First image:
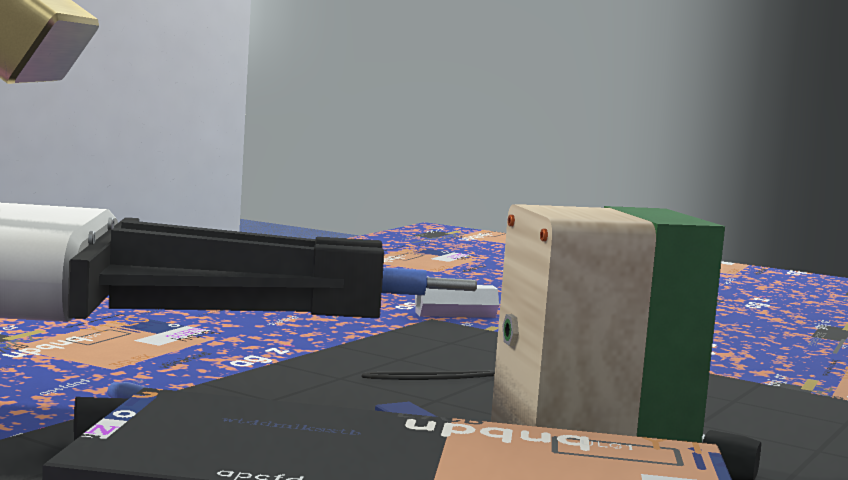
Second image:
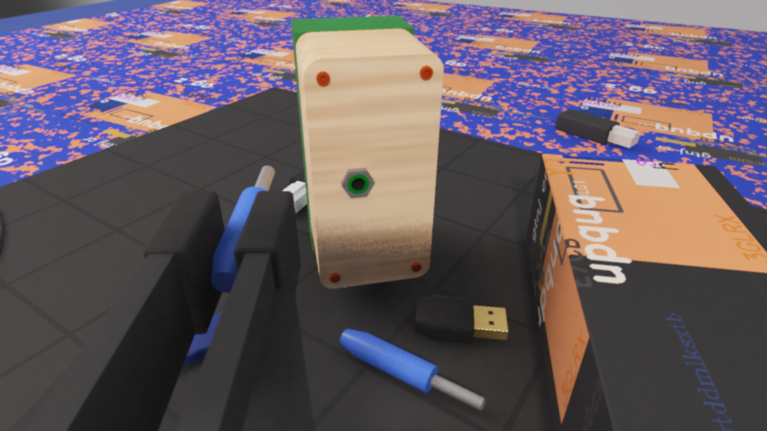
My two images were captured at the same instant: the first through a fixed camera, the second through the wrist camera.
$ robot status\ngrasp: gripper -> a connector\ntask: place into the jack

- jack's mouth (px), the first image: (507, 329)
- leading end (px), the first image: (476, 285)
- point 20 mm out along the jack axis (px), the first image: (449, 329)
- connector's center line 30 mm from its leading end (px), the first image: (391, 280)
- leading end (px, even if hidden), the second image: (268, 170)
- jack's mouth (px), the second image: (358, 184)
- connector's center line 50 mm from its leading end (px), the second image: (228, 275)
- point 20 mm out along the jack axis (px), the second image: (369, 216)
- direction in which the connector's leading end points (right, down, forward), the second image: [-0.02, -0.53, 0.85]
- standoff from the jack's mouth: 3 mm
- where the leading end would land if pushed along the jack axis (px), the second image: (268, 166)
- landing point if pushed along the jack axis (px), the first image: (483, 285)

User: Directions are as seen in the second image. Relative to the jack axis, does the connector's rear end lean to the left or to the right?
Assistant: left

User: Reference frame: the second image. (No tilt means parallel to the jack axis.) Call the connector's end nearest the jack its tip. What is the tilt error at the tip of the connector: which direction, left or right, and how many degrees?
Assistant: Right, 11.0°

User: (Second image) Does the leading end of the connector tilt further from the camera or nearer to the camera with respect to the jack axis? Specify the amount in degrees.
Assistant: further, 1.3 deg

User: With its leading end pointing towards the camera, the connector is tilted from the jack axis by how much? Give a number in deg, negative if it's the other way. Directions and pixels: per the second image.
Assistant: -1.3

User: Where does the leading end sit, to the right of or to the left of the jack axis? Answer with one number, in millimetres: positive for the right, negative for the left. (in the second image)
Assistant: -27

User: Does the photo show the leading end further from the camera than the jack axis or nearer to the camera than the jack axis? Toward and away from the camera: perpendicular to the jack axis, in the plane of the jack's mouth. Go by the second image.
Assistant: nearer

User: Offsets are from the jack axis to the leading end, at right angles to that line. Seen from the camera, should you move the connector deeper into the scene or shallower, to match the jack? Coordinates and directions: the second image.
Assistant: Deeper

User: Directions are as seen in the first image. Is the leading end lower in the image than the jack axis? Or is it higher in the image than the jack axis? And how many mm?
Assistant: higher, 15 mm

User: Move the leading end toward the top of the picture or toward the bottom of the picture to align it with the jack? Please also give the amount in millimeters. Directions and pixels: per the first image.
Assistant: down, 15 mm
